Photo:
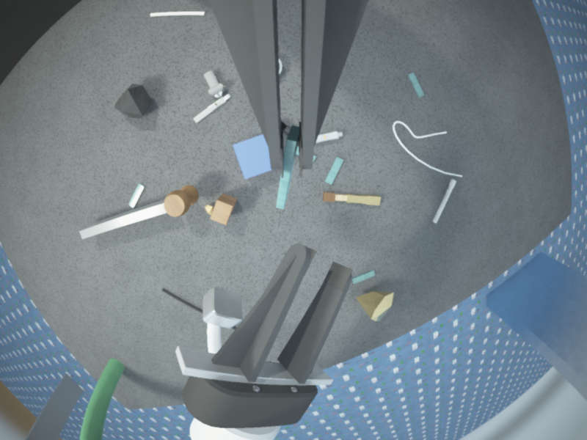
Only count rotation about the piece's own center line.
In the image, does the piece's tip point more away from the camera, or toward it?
away
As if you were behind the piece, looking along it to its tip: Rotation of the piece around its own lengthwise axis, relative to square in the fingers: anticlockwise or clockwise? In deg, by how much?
clockwise, 12 deg
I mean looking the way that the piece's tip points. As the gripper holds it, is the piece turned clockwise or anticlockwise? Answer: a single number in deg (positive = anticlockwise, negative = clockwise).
-12
